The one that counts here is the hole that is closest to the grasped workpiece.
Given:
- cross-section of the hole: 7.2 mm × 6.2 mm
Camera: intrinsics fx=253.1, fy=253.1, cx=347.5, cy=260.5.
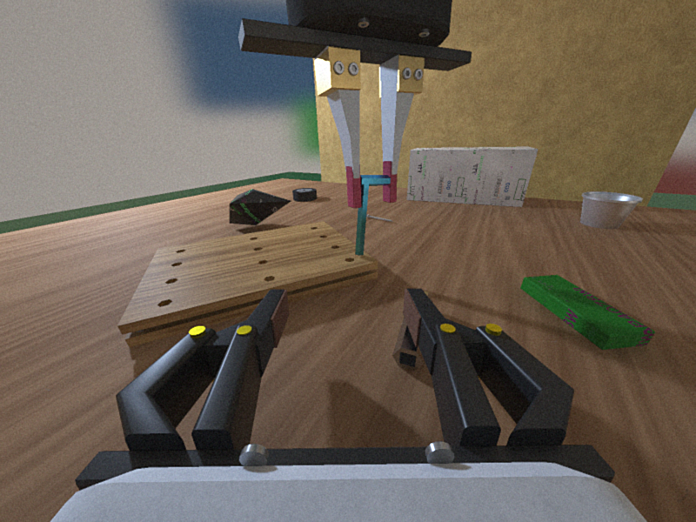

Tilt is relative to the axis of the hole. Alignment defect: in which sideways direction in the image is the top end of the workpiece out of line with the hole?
Right
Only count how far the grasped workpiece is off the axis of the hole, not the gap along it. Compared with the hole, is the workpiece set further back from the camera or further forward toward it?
Further back
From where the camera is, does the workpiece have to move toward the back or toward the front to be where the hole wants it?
front
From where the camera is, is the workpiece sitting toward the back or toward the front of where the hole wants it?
back
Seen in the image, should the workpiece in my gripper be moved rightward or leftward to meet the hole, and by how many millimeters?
Leftward, 6.8 mm
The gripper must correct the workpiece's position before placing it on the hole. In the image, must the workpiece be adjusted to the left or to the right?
To the left
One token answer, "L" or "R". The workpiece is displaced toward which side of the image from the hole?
R
